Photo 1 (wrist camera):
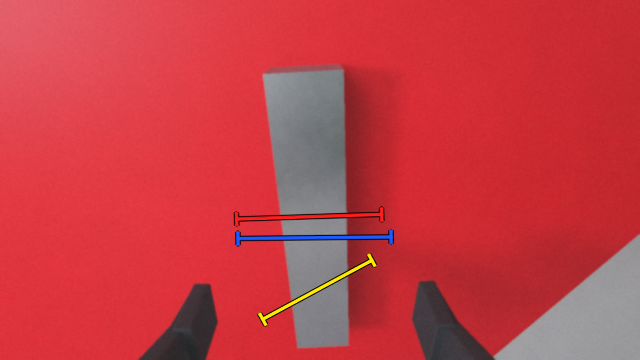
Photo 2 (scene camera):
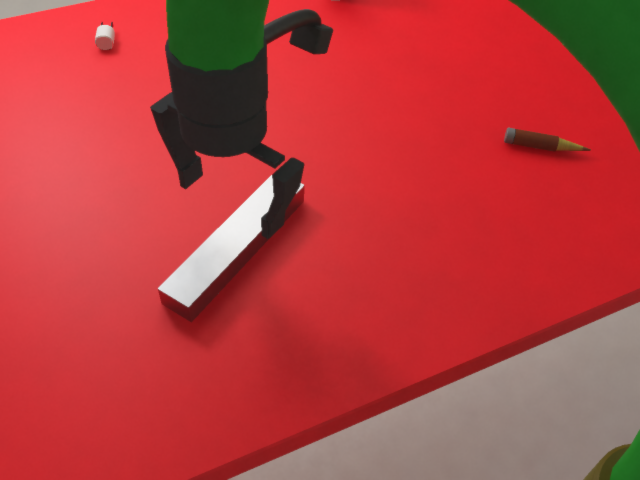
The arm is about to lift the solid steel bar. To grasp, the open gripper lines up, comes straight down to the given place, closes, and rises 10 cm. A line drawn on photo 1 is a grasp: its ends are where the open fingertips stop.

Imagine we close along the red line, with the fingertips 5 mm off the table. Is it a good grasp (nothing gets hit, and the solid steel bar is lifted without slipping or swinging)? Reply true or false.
true
